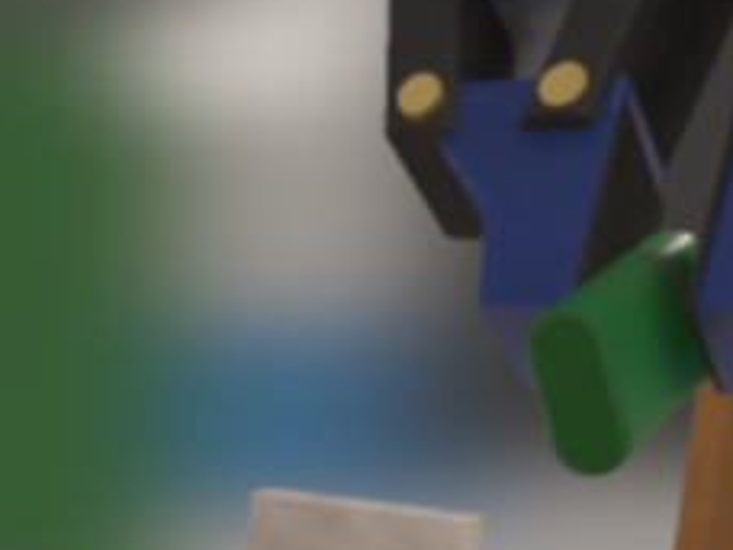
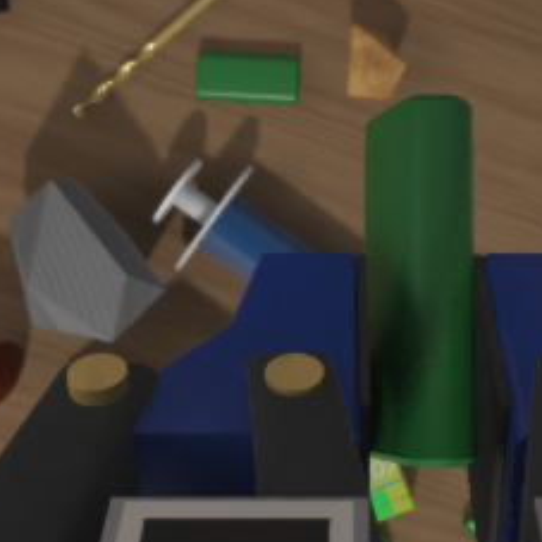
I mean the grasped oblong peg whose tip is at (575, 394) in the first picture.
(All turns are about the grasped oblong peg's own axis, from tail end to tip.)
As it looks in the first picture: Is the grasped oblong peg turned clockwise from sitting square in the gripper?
No
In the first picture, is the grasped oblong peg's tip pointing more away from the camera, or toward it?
Toward
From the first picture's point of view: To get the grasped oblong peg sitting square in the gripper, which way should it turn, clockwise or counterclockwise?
Clockwise
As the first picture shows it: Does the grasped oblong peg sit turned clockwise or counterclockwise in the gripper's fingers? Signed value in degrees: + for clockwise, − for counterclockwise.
-18
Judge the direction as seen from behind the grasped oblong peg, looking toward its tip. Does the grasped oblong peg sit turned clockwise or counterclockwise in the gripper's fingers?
Clockwise
